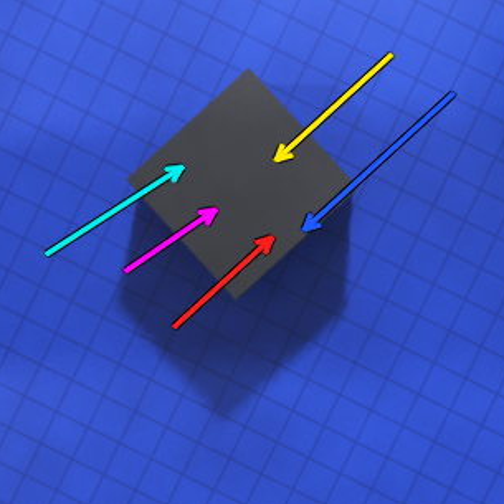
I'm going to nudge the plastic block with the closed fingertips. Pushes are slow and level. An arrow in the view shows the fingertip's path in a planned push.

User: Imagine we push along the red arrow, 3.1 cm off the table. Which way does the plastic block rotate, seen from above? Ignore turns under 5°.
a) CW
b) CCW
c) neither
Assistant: b
